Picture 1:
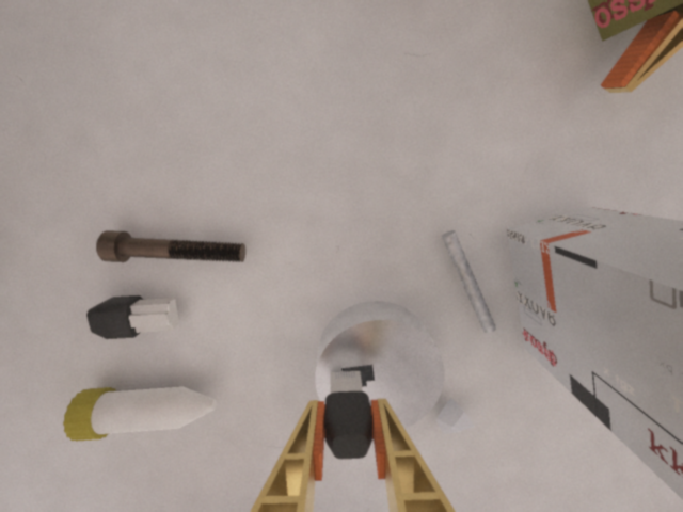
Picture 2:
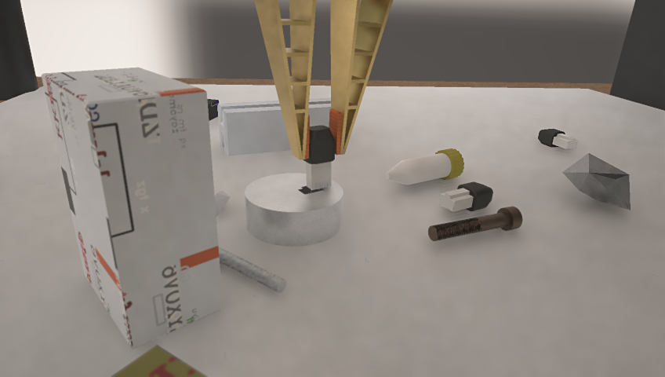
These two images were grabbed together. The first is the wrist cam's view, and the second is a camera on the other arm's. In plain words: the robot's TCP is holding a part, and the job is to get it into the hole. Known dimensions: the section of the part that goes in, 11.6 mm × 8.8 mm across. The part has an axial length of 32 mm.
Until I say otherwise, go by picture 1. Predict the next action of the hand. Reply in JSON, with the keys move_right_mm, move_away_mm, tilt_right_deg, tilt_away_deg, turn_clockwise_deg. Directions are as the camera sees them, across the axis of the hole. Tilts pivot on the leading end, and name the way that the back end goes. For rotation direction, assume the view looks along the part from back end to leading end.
{"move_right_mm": 5.3, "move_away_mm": -1.0, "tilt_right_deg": -1, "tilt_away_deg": -3, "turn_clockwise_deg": -6}
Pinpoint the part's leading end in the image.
[345, 378]
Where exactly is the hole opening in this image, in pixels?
[358, 374]
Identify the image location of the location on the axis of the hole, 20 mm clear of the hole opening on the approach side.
[362, 409]
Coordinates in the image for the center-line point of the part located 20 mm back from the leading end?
[348, 417]
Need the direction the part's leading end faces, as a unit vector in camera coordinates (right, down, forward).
[-0.04, -0.29, 0.96]
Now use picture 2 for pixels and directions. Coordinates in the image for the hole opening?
[311, 189]
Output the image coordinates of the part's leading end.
[319, 186]
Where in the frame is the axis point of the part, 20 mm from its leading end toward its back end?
[318, 150]
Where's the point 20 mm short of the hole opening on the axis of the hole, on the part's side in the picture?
[311, 153]
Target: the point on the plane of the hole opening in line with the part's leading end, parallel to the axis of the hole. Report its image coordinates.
[319, 187]
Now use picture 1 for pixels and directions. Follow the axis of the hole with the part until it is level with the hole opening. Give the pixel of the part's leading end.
[345, 377]
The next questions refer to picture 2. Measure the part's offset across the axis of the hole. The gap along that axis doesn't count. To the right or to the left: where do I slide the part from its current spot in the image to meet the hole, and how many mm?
To the left, 4 mm
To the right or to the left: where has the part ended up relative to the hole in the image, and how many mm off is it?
To the right, 4 mm
